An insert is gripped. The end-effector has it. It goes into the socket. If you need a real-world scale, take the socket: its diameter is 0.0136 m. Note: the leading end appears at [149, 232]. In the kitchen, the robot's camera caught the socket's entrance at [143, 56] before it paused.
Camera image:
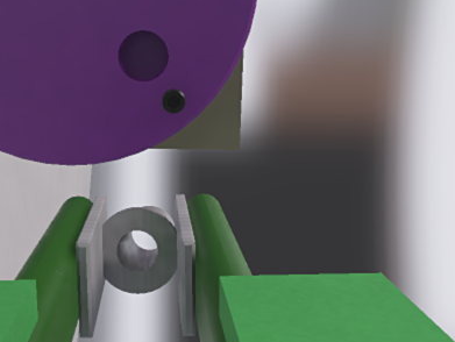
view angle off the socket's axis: 2°

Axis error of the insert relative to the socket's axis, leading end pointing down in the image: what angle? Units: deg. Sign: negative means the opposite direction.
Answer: 9

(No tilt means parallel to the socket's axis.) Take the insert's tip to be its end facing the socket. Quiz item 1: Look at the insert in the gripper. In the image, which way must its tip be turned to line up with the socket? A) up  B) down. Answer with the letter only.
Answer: A
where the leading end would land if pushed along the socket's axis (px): [151, 185]

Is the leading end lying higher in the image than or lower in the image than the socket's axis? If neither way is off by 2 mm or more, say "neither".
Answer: lower
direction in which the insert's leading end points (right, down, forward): [0.08, -0.05, 1.00]
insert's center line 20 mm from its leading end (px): [137, 250]
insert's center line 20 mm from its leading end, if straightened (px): [147, 268]

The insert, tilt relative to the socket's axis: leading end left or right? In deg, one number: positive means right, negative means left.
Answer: 5

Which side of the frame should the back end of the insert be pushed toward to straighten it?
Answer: Right
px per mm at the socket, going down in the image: 3.8
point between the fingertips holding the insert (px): [141, 230]
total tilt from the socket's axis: 11°
